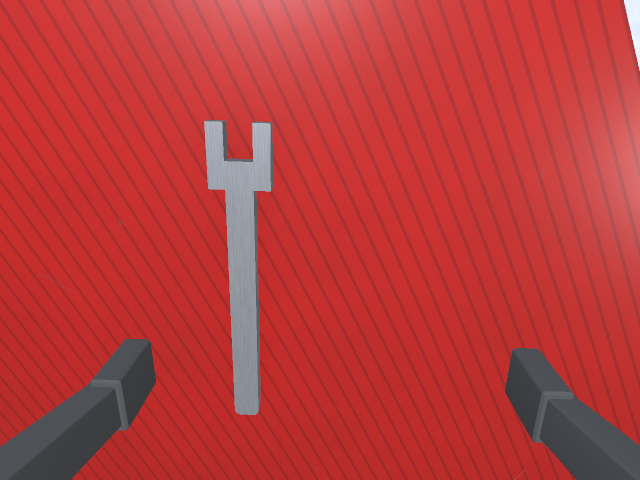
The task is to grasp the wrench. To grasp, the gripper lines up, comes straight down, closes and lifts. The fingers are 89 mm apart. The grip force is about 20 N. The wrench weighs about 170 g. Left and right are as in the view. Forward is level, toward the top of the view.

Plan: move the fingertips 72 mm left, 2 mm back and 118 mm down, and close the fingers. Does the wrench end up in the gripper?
Yes.
